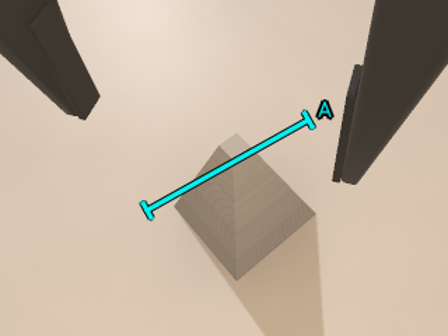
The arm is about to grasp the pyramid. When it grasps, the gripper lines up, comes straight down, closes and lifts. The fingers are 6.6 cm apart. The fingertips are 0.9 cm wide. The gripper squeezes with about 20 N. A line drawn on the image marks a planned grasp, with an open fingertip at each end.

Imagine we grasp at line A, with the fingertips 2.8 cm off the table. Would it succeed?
Yes.
